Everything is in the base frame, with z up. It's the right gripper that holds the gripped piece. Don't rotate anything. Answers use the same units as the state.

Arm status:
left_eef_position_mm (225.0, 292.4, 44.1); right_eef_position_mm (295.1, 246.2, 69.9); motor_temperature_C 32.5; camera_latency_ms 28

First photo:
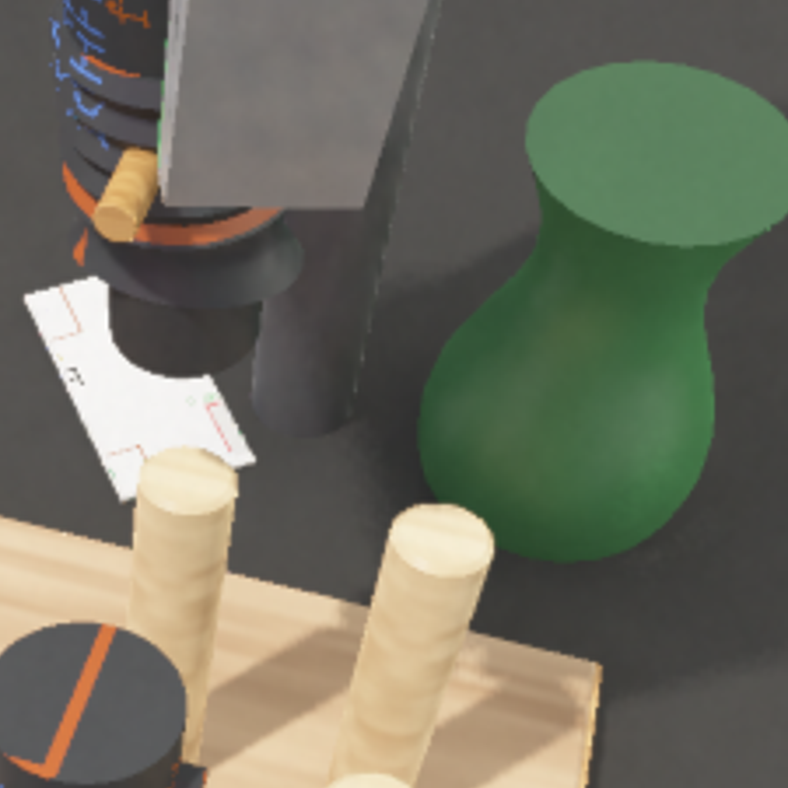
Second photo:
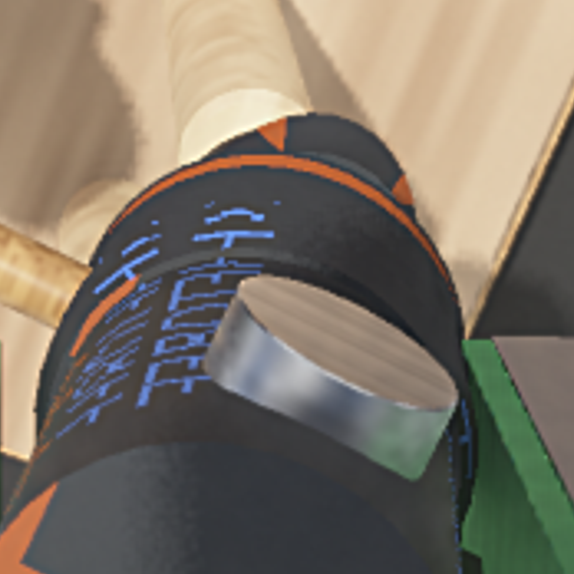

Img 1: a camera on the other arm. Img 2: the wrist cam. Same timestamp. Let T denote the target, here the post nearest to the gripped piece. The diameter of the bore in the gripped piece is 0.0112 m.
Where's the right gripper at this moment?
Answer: (295.1, 246.2, 69.9)
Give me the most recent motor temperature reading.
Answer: 32.5 C
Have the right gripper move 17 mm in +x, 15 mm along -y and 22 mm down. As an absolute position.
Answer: (312.1, 231.2, 47.9)
